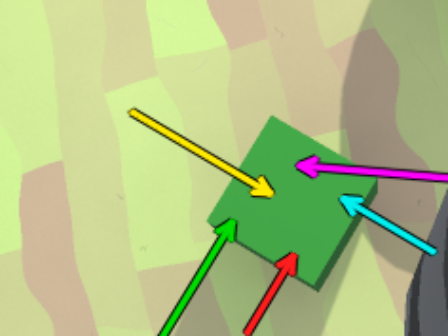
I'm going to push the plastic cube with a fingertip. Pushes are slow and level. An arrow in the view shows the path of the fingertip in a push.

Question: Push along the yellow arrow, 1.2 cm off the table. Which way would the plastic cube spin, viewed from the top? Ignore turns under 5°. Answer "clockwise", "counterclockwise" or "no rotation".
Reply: no rotation

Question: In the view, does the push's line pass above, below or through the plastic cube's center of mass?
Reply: Through it

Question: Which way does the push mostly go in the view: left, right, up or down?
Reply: right

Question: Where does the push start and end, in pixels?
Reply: From [132, 112] to [270, 193]
